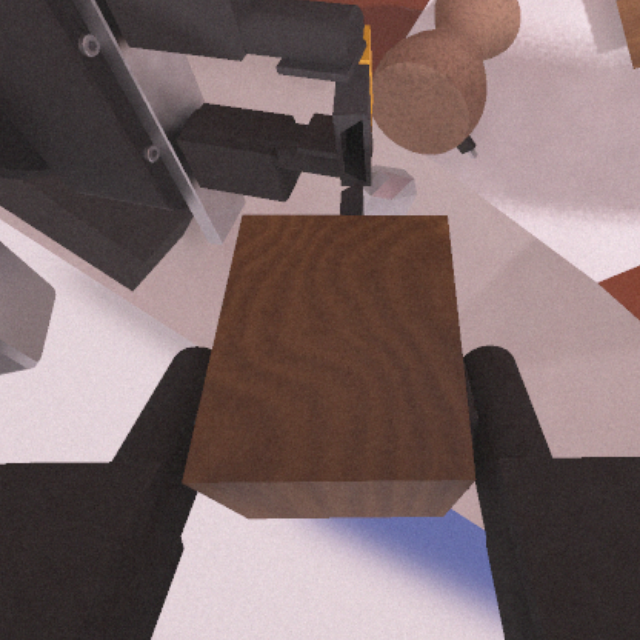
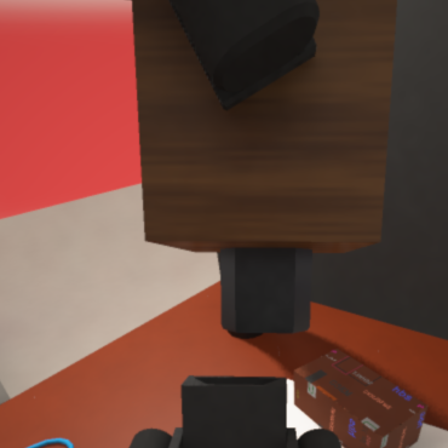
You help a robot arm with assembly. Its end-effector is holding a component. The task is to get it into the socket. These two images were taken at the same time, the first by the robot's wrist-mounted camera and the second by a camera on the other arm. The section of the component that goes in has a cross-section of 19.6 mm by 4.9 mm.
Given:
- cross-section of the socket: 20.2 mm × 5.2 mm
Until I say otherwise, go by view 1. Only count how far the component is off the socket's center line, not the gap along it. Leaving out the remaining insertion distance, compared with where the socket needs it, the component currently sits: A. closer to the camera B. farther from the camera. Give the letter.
B
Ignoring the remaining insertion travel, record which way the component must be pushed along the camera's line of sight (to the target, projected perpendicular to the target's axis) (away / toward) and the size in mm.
Toward, 6 mm
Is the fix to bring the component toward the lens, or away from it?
Toward the lens, 6 mm.
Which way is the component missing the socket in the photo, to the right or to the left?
It's missing it to the right.
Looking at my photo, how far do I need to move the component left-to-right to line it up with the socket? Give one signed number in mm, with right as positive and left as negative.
-1 mm
